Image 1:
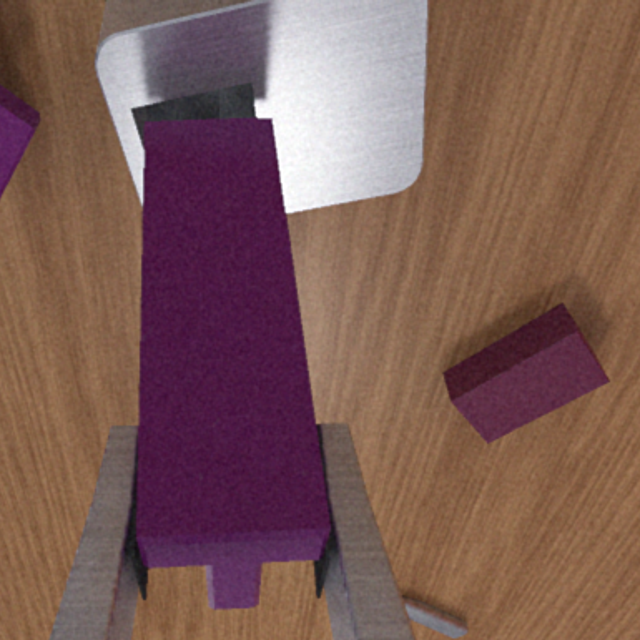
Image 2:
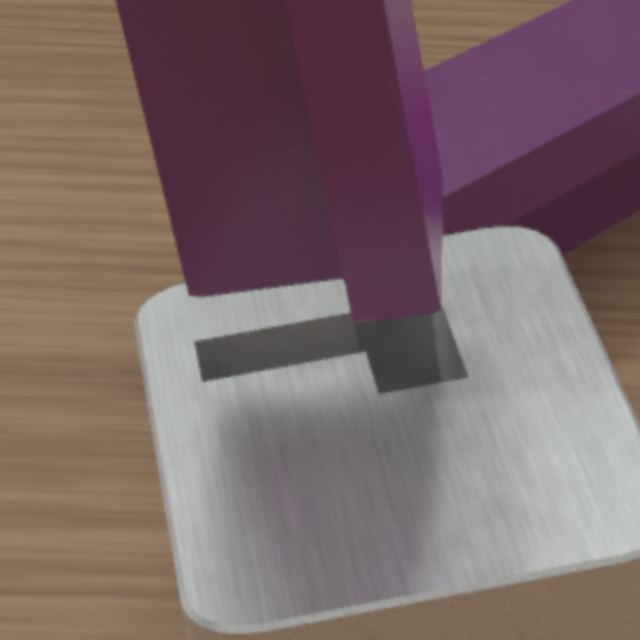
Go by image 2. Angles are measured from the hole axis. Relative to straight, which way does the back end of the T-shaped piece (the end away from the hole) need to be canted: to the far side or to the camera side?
Far side

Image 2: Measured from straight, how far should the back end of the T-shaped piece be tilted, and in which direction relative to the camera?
2°, away from the camera

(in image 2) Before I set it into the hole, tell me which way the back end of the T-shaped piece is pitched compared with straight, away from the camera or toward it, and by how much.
Toward the camera by 2°

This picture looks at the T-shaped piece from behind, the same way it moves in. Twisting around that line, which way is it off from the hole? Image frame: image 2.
Clockwise.

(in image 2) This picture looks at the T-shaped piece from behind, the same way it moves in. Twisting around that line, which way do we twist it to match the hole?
Counterclockwise.

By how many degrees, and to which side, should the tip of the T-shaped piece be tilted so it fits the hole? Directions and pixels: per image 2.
3° to the left

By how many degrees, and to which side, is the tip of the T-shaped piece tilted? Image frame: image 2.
3° to the right

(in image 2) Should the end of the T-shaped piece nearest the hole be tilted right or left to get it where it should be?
left

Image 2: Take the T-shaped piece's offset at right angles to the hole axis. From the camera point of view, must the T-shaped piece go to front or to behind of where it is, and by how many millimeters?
To behind, 2 mm

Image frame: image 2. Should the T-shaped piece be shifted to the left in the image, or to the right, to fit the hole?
It should be shifted to the left.

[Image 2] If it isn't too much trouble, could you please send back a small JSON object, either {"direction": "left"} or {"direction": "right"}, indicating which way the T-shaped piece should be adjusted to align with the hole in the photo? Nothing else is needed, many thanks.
{"direction": "left"}

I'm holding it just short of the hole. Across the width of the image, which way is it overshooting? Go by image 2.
To the right.
